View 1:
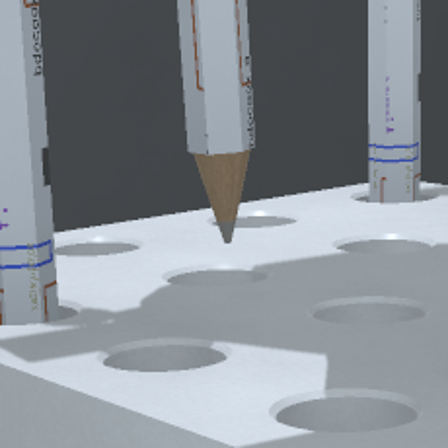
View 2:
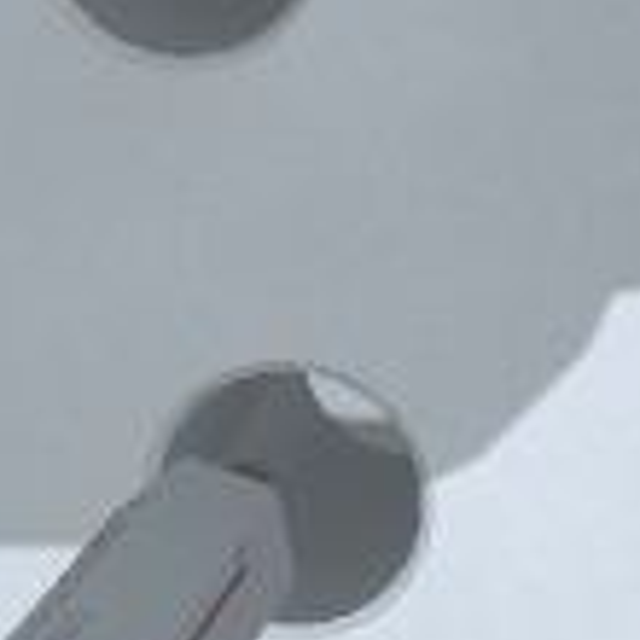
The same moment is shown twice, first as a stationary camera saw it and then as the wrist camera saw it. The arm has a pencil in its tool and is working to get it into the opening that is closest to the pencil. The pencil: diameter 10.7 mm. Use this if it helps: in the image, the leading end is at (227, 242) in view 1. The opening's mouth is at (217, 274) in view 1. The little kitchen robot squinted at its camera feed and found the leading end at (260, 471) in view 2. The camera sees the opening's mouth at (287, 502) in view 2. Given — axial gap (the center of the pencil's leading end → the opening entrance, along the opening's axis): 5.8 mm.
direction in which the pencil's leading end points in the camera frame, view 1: [0.07, 0.94, 0.33]
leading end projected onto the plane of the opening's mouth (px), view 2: (283, 445)
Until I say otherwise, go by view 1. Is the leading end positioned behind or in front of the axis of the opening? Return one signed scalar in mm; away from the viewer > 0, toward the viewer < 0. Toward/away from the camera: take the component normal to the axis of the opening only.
-3
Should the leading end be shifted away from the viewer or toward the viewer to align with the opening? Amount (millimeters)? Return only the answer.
away, 3 mm
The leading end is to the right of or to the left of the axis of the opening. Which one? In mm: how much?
right, 2 mm
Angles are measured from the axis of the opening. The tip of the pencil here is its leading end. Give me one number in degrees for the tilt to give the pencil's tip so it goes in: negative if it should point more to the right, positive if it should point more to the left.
+2°
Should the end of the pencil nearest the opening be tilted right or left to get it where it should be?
left
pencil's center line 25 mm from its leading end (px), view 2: (163, 602)
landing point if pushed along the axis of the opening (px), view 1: (229, 278)
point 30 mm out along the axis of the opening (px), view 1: (210, 88)
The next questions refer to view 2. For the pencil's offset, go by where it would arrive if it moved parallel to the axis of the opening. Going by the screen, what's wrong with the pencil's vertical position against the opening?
It's high
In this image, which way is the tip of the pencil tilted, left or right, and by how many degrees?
Left, 2 degrees
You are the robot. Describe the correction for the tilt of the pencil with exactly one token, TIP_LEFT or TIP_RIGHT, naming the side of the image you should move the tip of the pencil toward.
TIP_RIGHT
